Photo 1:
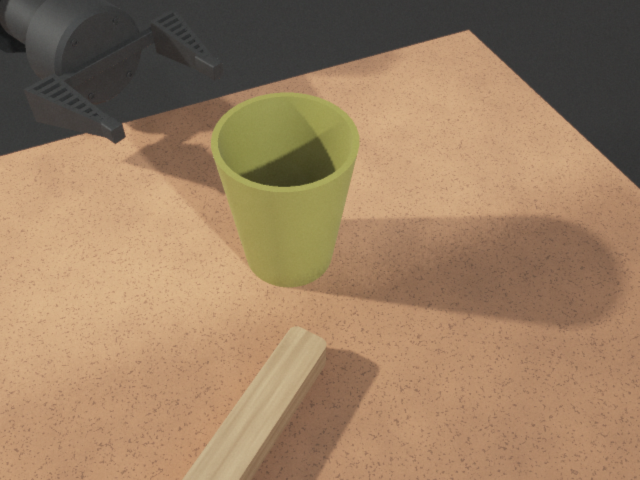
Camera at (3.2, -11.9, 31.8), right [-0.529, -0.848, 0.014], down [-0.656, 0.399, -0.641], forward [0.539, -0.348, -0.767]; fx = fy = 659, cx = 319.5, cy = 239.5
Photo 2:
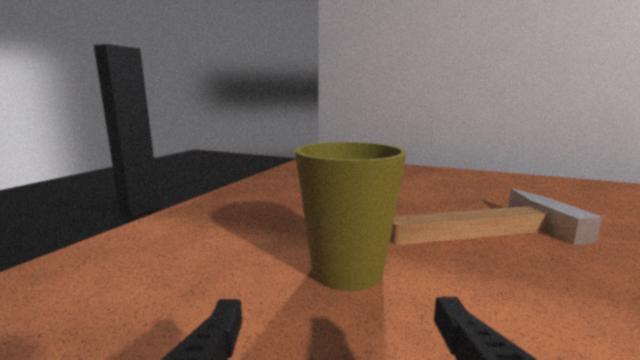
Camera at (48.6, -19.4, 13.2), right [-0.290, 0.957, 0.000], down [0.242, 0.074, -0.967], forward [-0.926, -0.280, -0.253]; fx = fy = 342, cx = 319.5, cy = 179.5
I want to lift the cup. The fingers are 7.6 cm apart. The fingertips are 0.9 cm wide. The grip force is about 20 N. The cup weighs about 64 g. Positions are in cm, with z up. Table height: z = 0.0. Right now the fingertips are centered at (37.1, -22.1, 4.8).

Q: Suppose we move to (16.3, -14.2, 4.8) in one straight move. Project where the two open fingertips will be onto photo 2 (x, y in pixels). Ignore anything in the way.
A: (438, 187) and (522, 187)

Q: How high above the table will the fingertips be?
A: 4.8 cm

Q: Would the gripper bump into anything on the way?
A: Yes.
